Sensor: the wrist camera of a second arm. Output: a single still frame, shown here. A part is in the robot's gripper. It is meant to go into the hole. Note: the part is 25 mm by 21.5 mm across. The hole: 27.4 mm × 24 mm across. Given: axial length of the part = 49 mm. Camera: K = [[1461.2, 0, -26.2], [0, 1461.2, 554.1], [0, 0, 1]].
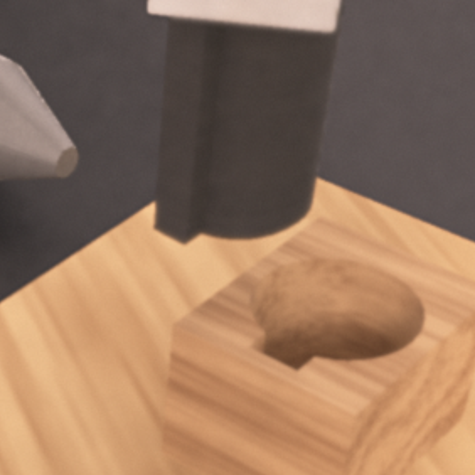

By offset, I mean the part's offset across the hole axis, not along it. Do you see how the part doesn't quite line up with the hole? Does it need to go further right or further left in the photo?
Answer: It needs to go further right.

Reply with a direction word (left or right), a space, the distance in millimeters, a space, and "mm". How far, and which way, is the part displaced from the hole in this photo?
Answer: left 16.2 mm

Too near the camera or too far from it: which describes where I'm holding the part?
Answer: Too far from it.
